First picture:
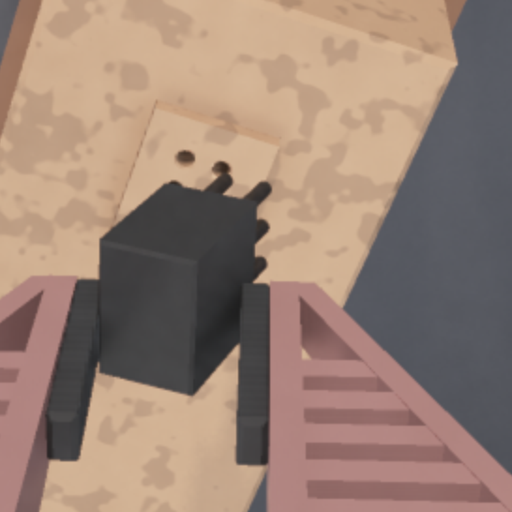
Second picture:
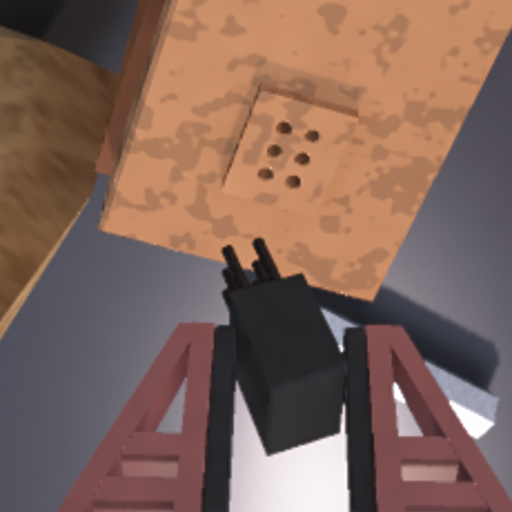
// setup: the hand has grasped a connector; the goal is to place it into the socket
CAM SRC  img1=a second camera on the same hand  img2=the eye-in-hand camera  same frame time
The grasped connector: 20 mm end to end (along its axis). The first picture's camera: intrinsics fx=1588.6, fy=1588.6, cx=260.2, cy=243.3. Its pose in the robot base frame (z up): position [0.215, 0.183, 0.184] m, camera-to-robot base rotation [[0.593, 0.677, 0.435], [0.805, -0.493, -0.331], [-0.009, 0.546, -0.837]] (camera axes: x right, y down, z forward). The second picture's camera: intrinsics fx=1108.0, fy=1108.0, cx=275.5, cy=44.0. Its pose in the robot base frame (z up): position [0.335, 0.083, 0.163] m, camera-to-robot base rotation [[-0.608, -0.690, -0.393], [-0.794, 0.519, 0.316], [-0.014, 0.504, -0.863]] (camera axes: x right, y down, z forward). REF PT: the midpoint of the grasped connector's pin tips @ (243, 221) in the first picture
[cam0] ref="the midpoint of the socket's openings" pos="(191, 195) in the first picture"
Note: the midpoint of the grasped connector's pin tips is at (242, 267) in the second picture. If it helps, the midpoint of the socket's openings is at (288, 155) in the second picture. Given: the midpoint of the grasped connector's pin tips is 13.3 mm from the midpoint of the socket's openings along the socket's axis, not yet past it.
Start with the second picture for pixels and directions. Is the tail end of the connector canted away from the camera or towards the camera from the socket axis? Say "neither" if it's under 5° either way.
Away

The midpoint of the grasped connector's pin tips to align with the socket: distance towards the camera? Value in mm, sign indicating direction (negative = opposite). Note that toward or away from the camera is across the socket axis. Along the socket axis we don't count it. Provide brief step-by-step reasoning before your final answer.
The second picture: leading end at (242, 267), socket at (288, 155)
The first picture: leading end at (243, 221), socket at (191, 195)
Let g be the gap along the axis, d the offset away from the second picture's camera, and s the offset to the right in the second picture
s ≈ -4.9 mm
In the second picture it looks 12.3 mm out along the axis: 0.59 g + 0.81 d + 0.03 s = 12.3
In the first picture it looks 1.9 mm out along the axis: 0.52 g - 0.85 d + 0.04 s = 1.9
Solving: g = 13.3 mm, d = 5.7 mm
Answer: +5.7

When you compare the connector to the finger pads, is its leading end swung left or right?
Left

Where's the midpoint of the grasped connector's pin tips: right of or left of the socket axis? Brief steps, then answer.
Leading end at (242, 267), socket at (288, 155)
Gap along the axis ≈ 13.3 mm
Pushed straight in, it lands at (246, 192)
Its miss has a component of 40.6 px left
Scale that way ≈ 8.35 px/mm
Offset = 40.6 / 8.35 = 4.9 mm
Answer: Left

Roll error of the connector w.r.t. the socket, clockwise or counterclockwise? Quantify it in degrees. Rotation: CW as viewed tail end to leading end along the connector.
18° counterclockwise

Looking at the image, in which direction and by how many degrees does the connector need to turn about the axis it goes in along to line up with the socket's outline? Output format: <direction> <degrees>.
clockwise 18

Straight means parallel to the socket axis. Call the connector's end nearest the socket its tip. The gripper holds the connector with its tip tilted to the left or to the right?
The tip is tilted to the left.

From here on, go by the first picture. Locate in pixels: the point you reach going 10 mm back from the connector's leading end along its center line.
(196, 269)

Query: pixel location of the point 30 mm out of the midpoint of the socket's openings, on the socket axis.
(174, 395)

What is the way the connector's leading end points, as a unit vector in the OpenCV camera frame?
[0.37, -0.39, 0.84]

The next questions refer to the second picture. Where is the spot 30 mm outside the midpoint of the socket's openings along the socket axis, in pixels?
(287, 342)

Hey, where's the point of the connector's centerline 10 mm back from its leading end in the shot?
(273, 337)

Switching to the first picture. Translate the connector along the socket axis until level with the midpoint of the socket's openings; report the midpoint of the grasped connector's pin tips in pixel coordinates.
(245, 145)
